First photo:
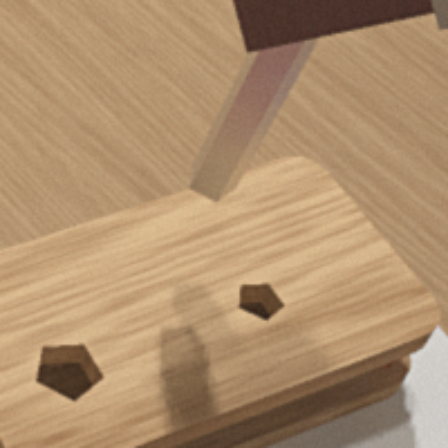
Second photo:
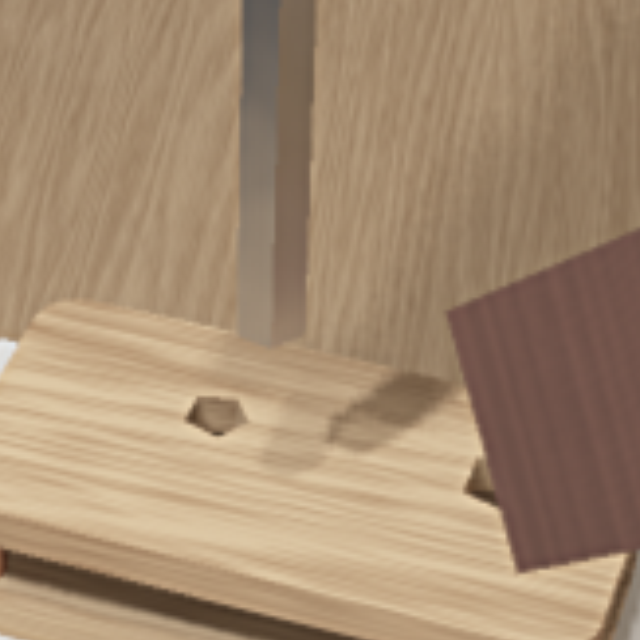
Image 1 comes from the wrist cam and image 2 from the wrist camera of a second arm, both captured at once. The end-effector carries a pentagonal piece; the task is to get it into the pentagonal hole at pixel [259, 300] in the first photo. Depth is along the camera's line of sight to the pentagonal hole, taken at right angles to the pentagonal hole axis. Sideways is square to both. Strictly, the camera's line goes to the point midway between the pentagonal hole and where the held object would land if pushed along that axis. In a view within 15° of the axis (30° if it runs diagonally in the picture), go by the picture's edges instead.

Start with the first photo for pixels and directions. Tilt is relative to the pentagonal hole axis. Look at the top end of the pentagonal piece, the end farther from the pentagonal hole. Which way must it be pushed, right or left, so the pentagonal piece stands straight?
Left
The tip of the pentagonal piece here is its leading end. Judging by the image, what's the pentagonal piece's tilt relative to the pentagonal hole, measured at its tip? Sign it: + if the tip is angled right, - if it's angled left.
-7°
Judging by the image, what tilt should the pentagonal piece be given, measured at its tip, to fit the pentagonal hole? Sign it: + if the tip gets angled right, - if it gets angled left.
7°
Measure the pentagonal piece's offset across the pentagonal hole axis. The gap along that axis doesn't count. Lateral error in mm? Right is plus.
-13.8 mm
